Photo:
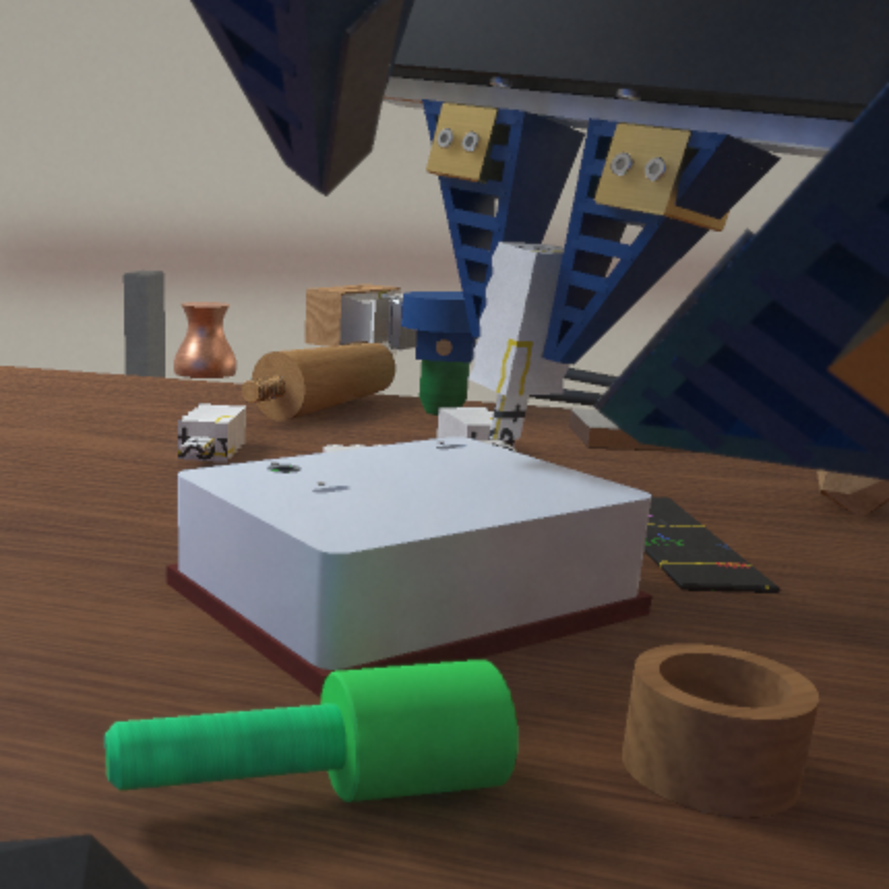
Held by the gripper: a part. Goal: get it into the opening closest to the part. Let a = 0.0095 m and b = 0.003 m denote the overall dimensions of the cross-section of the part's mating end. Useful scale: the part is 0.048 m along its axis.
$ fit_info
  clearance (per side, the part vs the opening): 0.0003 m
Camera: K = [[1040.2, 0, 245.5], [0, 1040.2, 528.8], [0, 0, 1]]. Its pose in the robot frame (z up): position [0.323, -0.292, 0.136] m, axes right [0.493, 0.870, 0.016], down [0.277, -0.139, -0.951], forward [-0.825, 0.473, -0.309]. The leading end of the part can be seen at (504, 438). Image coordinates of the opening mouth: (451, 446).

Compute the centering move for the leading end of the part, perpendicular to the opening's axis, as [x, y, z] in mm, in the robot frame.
[-18.0, -1.7, 0.0]

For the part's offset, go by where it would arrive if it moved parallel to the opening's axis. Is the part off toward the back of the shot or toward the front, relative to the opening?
Toward the front

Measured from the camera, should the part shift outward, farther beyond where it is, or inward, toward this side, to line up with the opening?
Outward

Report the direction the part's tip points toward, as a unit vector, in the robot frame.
[-0.12, -0.04, -0.99]

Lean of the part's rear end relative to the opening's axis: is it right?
yes

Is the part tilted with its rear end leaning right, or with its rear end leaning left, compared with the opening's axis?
right

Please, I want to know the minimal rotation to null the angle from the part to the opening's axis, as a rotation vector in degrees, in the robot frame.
[2, -7, 0]

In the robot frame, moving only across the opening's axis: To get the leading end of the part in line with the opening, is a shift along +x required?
no

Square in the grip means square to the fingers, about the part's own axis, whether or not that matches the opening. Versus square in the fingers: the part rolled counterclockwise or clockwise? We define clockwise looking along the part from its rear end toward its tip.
clockwise
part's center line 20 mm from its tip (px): (520, 362)
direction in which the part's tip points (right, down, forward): [-0.11, 0.91, 0.39]
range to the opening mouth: 29.2 cm
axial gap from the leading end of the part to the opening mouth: 0.60 cm
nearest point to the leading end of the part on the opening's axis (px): (453, 425)
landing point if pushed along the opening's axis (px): (502, 460)
